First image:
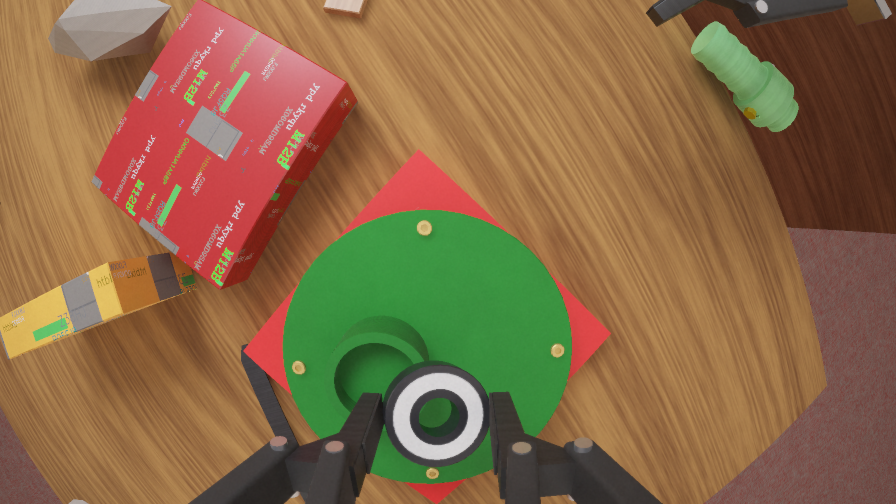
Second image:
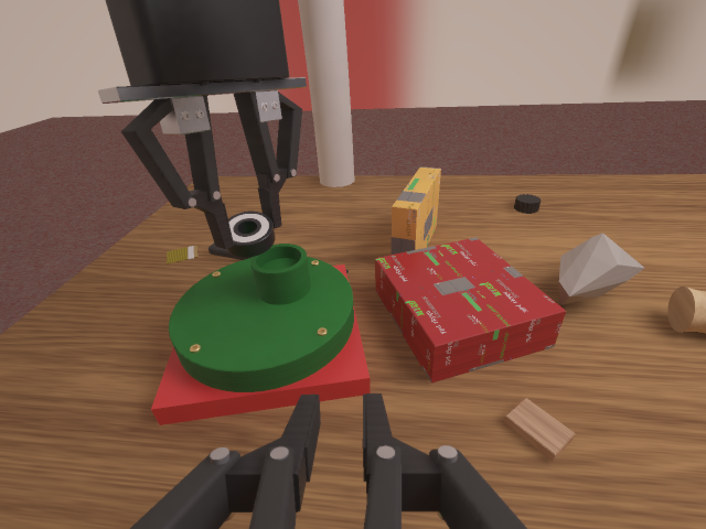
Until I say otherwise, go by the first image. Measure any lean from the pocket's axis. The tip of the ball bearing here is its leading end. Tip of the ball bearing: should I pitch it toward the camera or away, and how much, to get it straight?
Toward, 12.7°

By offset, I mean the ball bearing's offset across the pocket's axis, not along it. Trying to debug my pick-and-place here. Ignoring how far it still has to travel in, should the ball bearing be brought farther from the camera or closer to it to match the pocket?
Farther

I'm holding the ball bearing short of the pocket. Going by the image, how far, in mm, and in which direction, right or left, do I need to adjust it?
20.3 mm, left

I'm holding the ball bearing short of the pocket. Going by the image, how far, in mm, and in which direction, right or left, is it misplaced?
20.3 mm, right

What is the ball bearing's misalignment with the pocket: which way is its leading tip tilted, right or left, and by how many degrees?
Left, 7.5 degrees

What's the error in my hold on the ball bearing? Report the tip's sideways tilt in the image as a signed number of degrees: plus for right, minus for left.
-7.5°
